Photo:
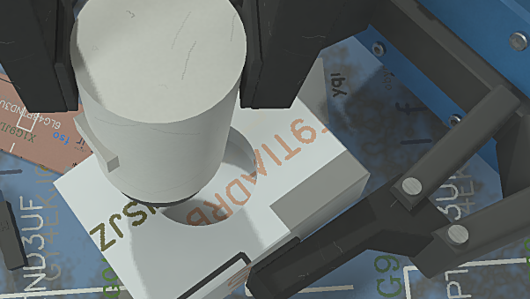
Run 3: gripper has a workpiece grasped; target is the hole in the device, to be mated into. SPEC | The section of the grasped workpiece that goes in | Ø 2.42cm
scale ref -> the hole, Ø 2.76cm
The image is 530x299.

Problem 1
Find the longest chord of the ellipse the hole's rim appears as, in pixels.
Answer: 115 px

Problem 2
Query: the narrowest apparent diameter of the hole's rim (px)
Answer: 105 px

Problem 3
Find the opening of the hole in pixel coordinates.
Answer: (199, 171)

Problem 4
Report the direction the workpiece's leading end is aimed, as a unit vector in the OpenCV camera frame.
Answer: [0.01, 0.29, 0.96]

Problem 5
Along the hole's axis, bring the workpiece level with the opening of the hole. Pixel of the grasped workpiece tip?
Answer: (165, 173)

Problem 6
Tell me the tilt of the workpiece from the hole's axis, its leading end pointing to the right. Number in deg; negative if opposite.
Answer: -9

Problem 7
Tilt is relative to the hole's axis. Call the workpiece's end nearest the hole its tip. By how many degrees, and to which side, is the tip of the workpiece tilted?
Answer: 9° to the left

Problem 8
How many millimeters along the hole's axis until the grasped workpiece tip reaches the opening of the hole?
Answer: 8.5 mm

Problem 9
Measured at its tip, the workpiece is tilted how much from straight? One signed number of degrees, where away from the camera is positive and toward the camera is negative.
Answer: +2°

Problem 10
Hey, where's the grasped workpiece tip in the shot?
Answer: (159, 159)
